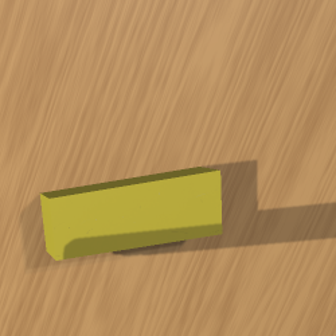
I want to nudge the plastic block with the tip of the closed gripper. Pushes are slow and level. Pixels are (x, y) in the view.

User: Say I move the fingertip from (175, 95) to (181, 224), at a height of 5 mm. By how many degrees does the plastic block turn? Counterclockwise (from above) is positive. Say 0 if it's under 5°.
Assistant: -38
